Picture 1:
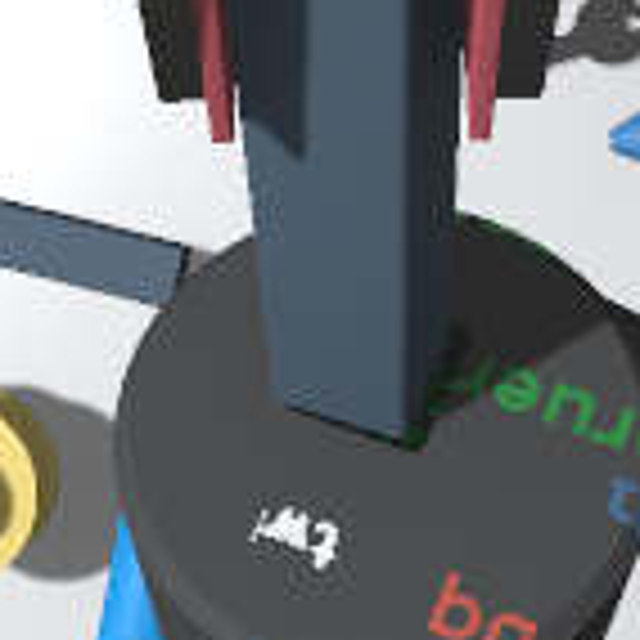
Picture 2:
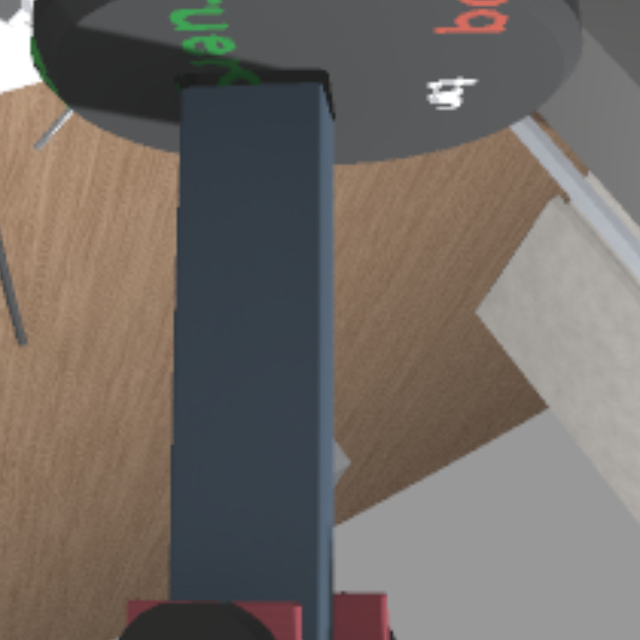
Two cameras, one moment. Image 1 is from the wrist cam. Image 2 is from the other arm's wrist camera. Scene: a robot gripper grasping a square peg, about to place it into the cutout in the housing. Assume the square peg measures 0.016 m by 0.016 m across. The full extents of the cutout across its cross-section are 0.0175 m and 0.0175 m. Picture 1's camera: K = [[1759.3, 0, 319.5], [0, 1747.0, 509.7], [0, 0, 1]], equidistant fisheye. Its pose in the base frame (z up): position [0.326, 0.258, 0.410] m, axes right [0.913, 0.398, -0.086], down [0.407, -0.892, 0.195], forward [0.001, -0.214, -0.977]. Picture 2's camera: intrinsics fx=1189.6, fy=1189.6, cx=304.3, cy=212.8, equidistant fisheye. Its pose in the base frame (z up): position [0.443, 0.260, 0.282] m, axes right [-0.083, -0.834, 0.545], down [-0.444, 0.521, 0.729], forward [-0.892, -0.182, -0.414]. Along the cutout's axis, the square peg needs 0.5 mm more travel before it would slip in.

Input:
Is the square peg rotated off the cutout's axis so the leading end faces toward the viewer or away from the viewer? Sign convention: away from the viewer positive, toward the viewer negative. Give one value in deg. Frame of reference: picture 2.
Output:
-2
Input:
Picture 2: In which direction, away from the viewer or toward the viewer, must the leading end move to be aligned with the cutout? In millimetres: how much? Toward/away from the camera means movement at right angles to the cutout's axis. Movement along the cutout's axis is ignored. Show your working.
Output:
Picture 2: leading end at (260, 108), cutout at (257, 99)
Picture 1: leading end at (362, 361), cutout at (376, 366)
Let g be the gap along the axis, d the offset away from picture 2's camera, and s the offset to the right in picture 2
s ≈ 0.4 mm
In picture 2 it looks 1.1 mm out along the axis: 0.93 g + 0.37 d = 1.1
In picture 1 it looks -1.6 mm across the axis (right is positive): -0.89 d - 0.45 s = -1.6
Solving: g = 0.5 mm, d = 1.6 mm
Final answer: Toward, 1.6 mm
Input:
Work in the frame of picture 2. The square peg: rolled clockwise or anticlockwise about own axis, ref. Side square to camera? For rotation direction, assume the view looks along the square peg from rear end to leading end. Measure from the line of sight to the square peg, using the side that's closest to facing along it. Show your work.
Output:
Across its leading end, its midline runs from (194, 111) to (328, 106)
Square to the camera, that would run from (192, 107) to (328, 110)
So it's rolled about 9° anticlockwise
Final answer: Anticlockwise
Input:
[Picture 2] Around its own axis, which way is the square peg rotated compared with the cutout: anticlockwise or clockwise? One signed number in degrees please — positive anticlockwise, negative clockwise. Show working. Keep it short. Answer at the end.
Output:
Across its leading end, its midline runs from (194, 111) to (328, 106)
Matched to the cutout, that would run from (193, 110) to (328, 107)
So it's rolled about 2° anticlockwise
Final answer: 2
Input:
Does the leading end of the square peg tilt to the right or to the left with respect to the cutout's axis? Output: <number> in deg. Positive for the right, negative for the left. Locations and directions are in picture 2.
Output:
1
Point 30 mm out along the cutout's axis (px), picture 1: (380, 225)
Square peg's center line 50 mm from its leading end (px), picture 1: (353, 86)
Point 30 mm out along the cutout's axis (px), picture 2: (257, 354)
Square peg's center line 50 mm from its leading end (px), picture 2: (255, 542)
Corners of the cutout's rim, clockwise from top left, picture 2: (170, 74), (327, 67), (336, 123), (195, 128)
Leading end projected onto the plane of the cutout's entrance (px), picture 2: (260, 104)
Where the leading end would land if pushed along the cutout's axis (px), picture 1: (362, 363)
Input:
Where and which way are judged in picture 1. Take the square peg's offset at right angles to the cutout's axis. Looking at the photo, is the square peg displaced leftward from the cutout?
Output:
Yes
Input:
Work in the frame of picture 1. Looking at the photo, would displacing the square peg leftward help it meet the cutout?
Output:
No
